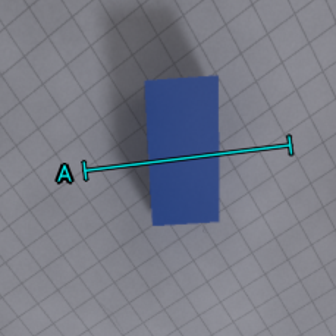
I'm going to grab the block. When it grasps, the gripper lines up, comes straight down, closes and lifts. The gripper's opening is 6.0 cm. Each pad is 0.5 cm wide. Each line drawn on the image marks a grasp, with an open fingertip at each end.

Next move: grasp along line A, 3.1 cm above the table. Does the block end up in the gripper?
No
